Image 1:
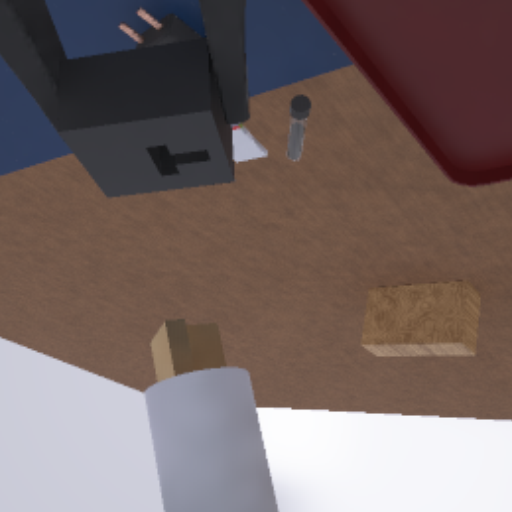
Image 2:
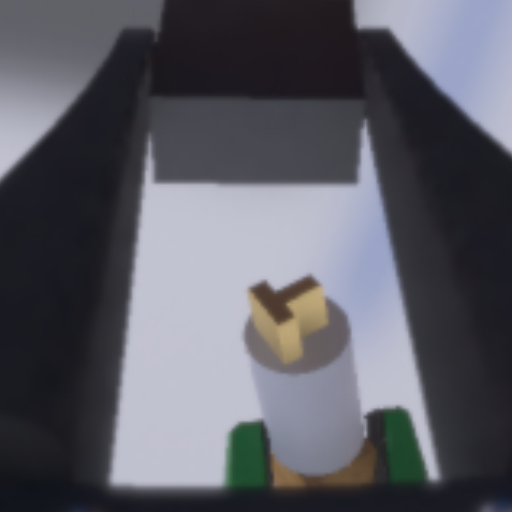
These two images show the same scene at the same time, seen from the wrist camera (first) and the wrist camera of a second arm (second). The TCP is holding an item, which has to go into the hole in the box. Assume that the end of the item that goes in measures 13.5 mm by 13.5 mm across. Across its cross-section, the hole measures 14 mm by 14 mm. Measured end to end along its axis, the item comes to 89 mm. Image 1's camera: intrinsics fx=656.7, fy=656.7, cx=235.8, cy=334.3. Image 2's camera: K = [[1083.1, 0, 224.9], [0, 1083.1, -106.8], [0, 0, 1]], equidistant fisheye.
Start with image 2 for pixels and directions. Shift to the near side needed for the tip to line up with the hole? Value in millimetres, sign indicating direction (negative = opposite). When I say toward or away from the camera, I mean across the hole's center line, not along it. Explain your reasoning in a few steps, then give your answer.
Image 2: tip at (289, 293), hole at (292, 120)
Image 1: tip at (186, 328), hole at (181, 158)
Let g be the gap along the axis, d the offset away from image 2's camera, and s the offset to the right in image 2
s ≈ 0.7 mm
In image 2 it looks 36.6 mm out along the axis: 0.78 g - 0.63 d = 36.6
In image 1 it looks 36.7 mm out along the axis: 0.86 g + 0.49 d - 0.13 s = 36.7
Solving: g = 44.5 mm, d = -3.0 mm
=> -3.0
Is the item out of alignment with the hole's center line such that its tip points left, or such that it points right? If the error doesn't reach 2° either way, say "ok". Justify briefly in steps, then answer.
Tip at (289, 293)
50 mm back along its center line: (314, 425)
If it were straight, that would be at (282, 427)
The difference has a component of 31.5 px right
At about 4.17 px/mm, that's 31.5 / 4.17 = 7.6 mm
Its tail end leans asin(7.6 / 50) = 9° that way, so its tip points left
=> left
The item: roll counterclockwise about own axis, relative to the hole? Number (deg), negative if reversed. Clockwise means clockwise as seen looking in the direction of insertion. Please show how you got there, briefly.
Across its tip, its midline runs from (262, 306) to (315, 279)
Matched to the hole, that would run from (258, 295) to (319, 290)
So it's rolled about 30° clockwise
=> -30
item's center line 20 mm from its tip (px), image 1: (202, 415)
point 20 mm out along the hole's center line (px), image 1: (183, 233)
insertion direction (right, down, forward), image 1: [-0.05, -0.96, 0.27]
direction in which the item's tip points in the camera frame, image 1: [-0.20, -0.94, 0.28]
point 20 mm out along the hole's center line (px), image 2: (290, 199)
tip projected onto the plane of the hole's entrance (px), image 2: (296, 131)
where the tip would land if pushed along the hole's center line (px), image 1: (180, 152)
